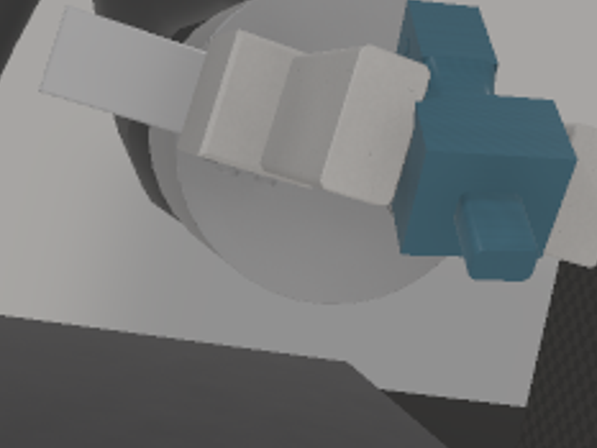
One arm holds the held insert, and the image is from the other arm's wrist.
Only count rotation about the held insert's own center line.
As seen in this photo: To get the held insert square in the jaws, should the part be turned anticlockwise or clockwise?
clockwise

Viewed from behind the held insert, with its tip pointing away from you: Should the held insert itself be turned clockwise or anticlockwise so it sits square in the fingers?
anticlockwise

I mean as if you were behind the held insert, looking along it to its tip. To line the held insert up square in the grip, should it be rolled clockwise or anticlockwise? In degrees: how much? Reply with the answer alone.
anticlockwise, 15.7°

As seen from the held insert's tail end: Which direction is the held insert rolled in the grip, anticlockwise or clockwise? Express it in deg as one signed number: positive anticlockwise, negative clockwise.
-15.7
